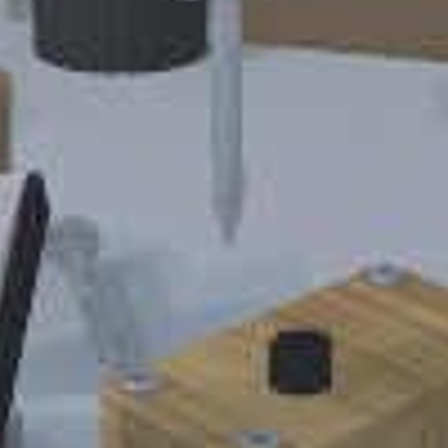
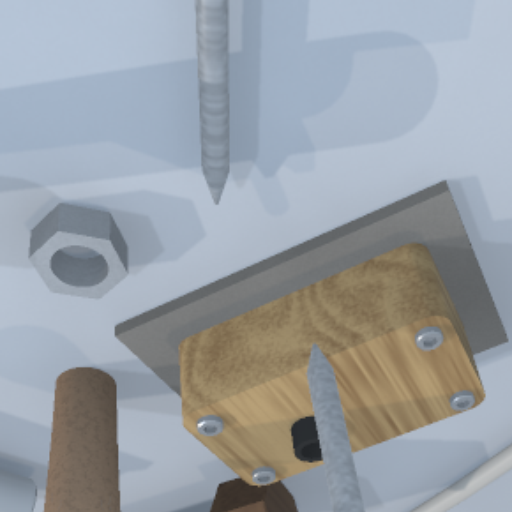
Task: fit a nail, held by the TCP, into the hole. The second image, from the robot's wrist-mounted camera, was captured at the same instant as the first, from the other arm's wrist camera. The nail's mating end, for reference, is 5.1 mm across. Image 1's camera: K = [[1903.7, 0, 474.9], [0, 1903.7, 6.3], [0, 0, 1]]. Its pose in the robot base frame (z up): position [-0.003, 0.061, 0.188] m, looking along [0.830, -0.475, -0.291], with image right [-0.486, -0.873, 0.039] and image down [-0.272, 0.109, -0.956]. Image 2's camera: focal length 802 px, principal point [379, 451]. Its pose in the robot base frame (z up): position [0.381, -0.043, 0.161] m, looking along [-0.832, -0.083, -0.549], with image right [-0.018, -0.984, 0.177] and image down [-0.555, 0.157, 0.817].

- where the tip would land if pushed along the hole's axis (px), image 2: [314, 344]
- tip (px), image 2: [314, 344]
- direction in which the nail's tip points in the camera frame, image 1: [-0.01, 0.98, 0.21]
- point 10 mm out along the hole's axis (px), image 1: [302, 280]
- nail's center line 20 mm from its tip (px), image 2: [330, 422]
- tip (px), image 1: [228, 246]

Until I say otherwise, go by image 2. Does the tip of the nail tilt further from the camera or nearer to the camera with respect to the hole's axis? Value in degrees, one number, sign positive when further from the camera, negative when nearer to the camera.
+5

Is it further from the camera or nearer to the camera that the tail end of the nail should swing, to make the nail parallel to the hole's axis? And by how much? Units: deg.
5° further
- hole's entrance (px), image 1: [301, 342]
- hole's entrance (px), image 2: [314, 450]
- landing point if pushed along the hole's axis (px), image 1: [228, 247]
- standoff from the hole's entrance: 0.2 mm

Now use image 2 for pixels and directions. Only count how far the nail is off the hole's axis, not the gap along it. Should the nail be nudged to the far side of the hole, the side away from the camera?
Yes

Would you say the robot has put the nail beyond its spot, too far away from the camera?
No
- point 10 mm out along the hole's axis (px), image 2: [320, 487]
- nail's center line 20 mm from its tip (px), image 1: [226, 128]

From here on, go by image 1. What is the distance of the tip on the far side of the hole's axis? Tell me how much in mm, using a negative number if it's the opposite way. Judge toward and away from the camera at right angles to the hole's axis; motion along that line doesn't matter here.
+34.2

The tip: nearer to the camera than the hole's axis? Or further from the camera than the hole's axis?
further

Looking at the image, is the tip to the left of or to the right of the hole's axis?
left

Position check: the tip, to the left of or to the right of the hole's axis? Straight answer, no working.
left
